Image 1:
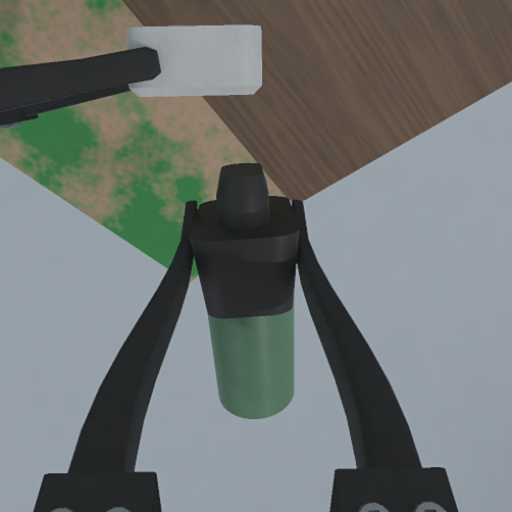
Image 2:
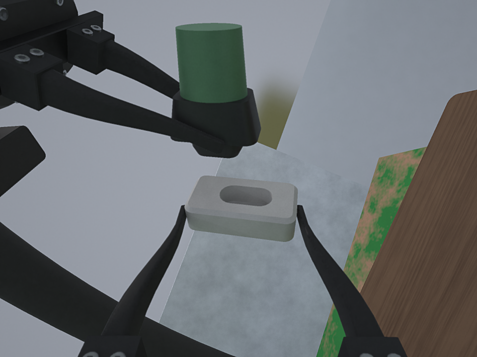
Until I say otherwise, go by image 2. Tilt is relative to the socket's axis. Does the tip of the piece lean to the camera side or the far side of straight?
It leans to the camera side, by 3°.

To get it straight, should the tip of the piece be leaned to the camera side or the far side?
Lean it 3° to the far side.

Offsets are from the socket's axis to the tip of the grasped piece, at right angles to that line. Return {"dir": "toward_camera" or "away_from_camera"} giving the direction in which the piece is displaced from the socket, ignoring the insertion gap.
{"dir": "away_from_camera"}

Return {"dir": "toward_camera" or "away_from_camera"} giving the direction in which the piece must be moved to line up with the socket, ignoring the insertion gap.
{"dir": "toward_camera"}

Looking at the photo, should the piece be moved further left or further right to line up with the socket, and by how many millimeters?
Further right, 13.8 mm
